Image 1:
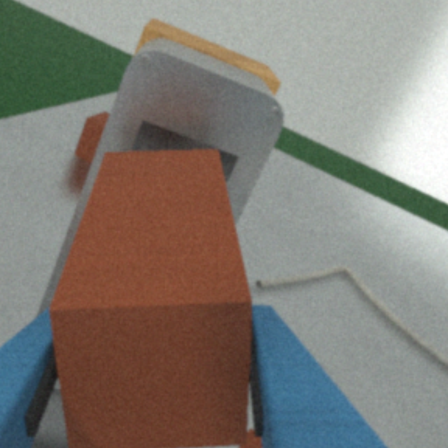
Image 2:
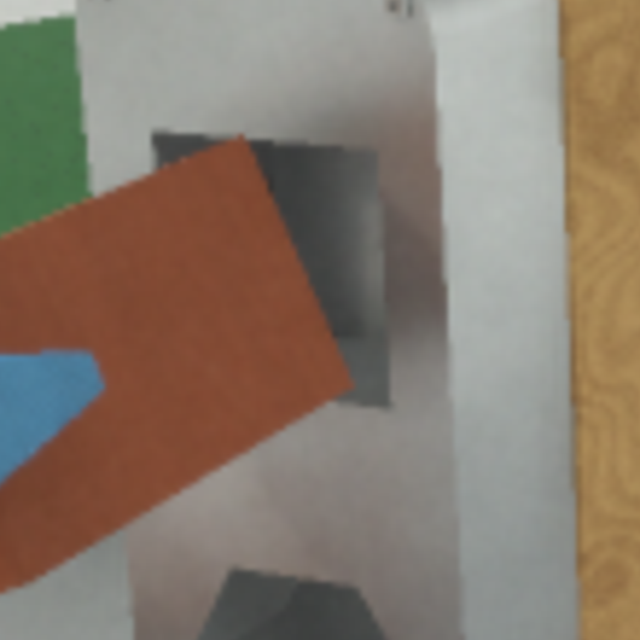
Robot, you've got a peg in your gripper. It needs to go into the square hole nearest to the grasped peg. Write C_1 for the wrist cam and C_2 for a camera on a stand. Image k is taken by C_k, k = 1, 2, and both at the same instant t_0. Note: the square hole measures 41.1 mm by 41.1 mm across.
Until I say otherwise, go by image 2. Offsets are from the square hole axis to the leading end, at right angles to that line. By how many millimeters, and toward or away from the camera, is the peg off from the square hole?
2.7 mm away from the camera.
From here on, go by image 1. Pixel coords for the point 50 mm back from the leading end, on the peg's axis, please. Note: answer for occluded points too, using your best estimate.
(160, 281)
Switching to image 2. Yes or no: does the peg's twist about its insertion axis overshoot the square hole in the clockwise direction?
No
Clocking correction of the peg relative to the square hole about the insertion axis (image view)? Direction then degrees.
CW 23 deg
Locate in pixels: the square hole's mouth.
(271, 270)
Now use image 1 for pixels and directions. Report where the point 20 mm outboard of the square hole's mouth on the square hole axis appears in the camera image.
(170, 204)
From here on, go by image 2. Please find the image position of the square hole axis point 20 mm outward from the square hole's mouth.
(199, 301)
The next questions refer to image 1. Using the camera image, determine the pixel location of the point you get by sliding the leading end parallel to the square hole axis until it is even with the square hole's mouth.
(166, 182)
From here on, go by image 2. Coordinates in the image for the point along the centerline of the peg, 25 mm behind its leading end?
(106, 347)
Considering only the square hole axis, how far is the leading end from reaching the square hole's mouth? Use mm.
17.4 mm
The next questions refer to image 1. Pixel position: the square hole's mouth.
(173, 182)
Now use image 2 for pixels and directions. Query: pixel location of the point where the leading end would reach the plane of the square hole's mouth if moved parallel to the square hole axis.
(258, 274)
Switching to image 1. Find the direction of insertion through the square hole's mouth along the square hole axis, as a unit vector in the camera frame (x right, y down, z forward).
[-0.03, -0.33, 0.94]
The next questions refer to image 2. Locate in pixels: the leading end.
(196, 301)
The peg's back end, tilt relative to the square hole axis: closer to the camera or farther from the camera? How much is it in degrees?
Closer, 2°
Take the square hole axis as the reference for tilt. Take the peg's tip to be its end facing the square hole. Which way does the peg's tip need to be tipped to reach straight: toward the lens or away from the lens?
Toward the lens, by 2°.
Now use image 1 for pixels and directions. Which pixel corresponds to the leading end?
(163, 200)
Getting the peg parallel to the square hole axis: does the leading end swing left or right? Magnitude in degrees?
Right, 2°
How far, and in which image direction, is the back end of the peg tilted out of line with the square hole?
2° to the right
